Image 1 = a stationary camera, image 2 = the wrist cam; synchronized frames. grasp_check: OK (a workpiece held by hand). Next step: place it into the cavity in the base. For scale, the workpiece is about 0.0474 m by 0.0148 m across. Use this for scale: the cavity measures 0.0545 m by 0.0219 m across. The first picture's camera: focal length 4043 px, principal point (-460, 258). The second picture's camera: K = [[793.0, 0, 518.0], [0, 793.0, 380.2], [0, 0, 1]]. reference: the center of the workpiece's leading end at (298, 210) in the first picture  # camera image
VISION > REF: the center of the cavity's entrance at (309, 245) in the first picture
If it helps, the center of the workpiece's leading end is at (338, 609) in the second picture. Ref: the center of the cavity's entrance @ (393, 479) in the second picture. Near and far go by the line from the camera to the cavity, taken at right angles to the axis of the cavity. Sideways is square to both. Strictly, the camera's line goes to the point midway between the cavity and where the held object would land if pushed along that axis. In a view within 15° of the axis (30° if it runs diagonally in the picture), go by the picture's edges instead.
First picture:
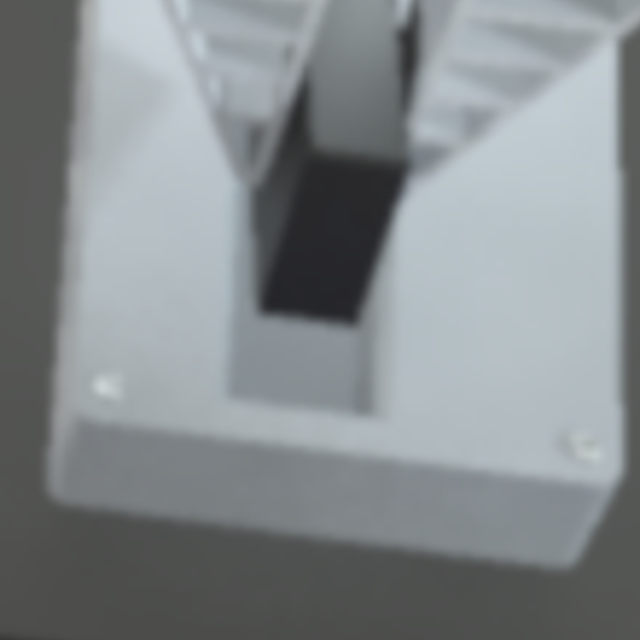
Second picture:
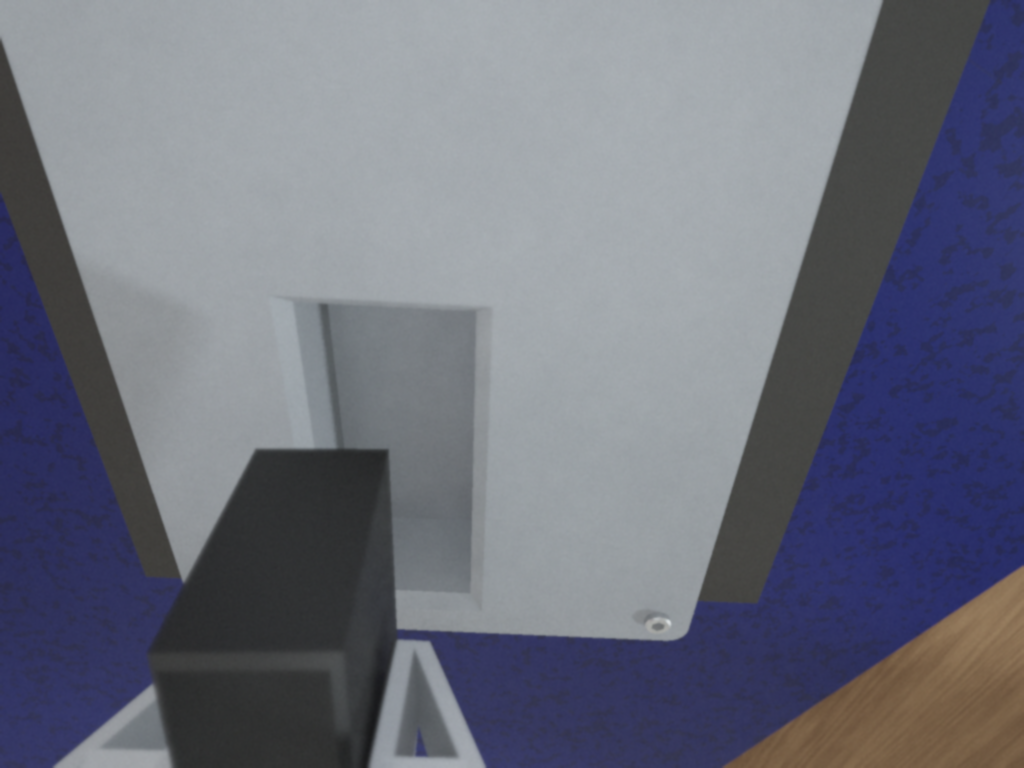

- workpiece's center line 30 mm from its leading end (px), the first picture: (346, 59)
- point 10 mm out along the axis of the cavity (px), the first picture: (321, 209)
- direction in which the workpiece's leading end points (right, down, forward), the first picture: [-0.10, 0.70, 0.71]
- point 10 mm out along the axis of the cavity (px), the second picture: (382, 535)
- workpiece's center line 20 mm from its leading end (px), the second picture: (305, 742)
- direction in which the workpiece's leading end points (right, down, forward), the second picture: [-0.04, -0.42, 0.91]
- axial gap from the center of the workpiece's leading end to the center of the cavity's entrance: 18 mm
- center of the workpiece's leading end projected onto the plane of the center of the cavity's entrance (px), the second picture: (361, 506)
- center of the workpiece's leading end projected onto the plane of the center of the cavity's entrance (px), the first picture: (276, 273)

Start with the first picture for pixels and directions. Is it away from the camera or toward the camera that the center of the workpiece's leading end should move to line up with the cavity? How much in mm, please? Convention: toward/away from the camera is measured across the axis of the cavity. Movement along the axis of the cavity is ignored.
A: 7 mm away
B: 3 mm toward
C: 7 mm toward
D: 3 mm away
A

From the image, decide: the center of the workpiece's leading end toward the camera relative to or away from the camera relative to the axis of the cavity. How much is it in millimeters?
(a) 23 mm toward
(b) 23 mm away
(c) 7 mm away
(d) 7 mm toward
d

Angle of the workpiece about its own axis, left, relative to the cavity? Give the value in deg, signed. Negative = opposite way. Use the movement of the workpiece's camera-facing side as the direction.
-1

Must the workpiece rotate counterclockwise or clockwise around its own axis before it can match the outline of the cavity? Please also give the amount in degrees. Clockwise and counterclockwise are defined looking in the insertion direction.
clockwise, 1°

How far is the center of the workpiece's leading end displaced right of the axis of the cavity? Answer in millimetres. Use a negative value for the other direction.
-3

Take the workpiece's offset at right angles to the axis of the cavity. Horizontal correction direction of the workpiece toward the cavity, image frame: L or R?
R

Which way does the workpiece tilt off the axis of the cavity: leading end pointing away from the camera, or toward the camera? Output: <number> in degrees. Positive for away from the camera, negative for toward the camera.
-14

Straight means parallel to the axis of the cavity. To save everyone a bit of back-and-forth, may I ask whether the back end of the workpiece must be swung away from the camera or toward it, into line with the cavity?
Toward
